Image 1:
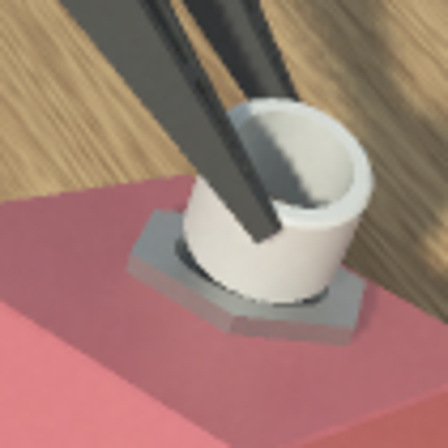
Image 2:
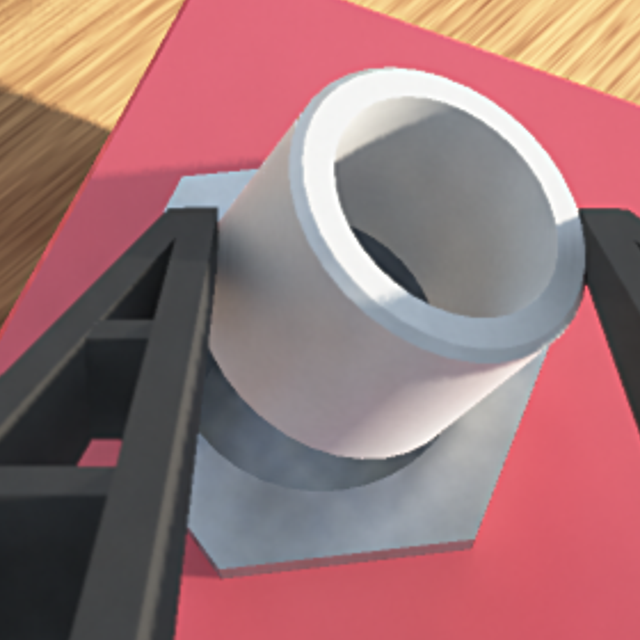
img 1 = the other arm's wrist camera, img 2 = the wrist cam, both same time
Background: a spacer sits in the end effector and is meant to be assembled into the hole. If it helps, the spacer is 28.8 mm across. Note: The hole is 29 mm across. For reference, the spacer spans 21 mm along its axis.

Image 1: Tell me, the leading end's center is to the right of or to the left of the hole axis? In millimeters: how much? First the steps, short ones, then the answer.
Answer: Leading end at [263, 238], hole at [252, 267]
Gap along the axis ≈ 6.5 mm
Pushed straight in, it lands at [253, 271]
Its miss has a component of 2.0 px to the right
Scale that way ≈ 5.59 px/mm
Offset = 2.0 / 5.59 = 0.4 mm
So: 0.4 mm right
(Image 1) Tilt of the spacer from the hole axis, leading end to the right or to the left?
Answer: left
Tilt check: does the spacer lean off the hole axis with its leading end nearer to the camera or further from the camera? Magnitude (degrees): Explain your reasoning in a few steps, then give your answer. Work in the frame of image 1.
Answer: If it were straight, the spacer would be seen about 69° from end-on
It's seen about 44° from end-on
Its tail end leans 69 - 44 = 25° nearer to the camera, so its leading end points further from the camera
So: 25 degrees further
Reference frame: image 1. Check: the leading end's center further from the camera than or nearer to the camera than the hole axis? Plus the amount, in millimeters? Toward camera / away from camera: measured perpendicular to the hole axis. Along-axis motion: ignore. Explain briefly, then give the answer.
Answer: Image 1: leading end at [263, 238], hole at [252, 267]
Image 2: leading end at [338, 316], hole at [320, 347]
Let g be the gap along the axis, d the offset away from image 1's camera, and s the offset to the right in image 1
s ≈ 0.4 mm
In image 1 it looks 5.4 mm out along the axis: 0.93 g + 0.37 d = 5.4
In image 2 it looks 1.6 mm across the axis (right is positive): -0.98 d - 0.17 s = 1.6
Solving: g = 6.5 mm, d = -1.7 mm
So: 1.7 mm nearer
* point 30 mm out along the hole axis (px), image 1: [299, 111]
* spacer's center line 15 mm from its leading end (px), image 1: [284, 182]
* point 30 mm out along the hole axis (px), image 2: [324, 208]
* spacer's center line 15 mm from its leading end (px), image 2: [415, 237]
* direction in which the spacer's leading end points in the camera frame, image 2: [-0.43, 0.48, 0.76]
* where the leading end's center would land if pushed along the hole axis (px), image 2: [337, 342]
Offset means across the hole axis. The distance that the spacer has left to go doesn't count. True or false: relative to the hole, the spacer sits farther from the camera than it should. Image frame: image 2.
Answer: True
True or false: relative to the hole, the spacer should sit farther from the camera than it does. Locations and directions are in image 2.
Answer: False
